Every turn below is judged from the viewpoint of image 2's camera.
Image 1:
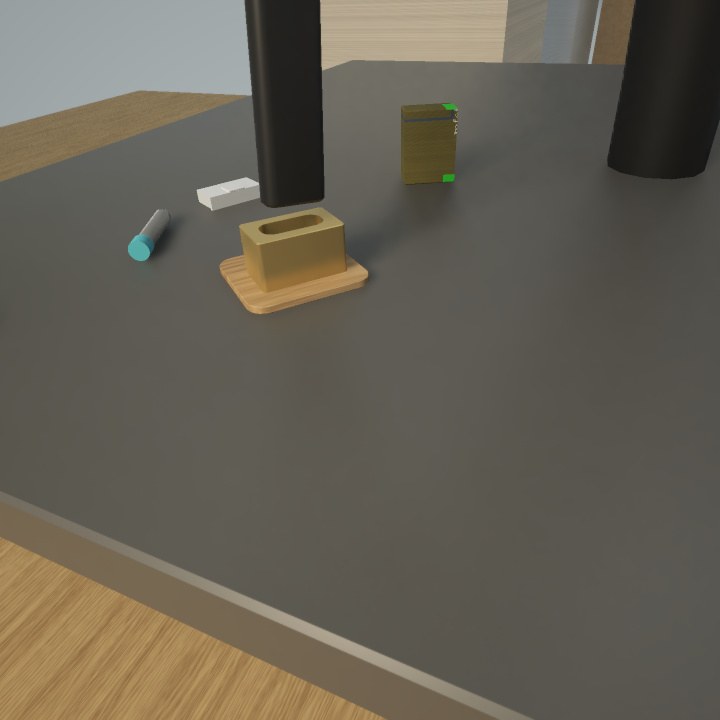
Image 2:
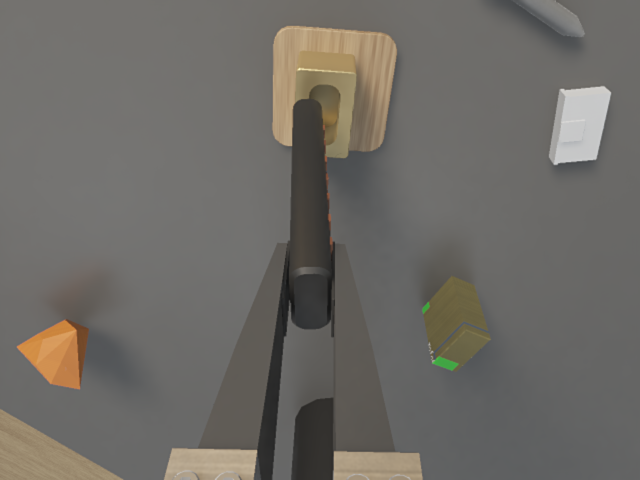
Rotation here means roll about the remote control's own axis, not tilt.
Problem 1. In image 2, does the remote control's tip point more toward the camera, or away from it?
away

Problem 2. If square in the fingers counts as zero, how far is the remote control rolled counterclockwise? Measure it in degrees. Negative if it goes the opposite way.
0
